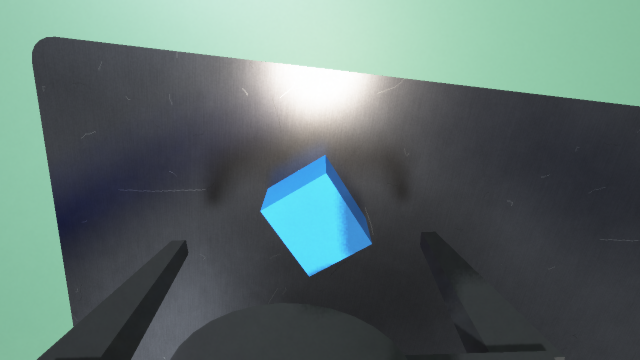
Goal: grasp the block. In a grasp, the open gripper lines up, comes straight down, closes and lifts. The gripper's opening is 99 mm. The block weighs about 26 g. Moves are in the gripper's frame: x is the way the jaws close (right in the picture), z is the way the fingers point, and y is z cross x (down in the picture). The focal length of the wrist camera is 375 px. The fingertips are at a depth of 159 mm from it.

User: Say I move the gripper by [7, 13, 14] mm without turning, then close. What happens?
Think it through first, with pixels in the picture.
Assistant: Open fingertips: [217, 254] and [427, 247]
Their height above the table: 10 mm
Way in: clear.
The fingers overlap it by 14 mm from their tips.
They meet a corner or a slope.
That's too steep for friction to hold.
Answer: It slips out as the fingers close.
